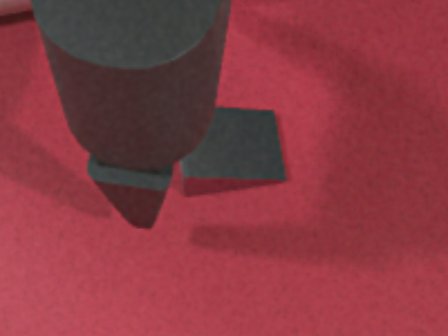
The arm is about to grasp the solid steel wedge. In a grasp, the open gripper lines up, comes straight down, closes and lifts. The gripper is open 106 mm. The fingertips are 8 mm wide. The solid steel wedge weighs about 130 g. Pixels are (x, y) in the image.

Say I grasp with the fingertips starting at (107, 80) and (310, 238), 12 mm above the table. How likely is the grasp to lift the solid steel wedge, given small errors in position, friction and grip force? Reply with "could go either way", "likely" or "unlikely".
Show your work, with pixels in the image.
Way in: clear.
The fingers overlap it by 10 mm from their tips.
They meet a corner or a slope.
That's too steep for friction to hold.
Answer: unlikely
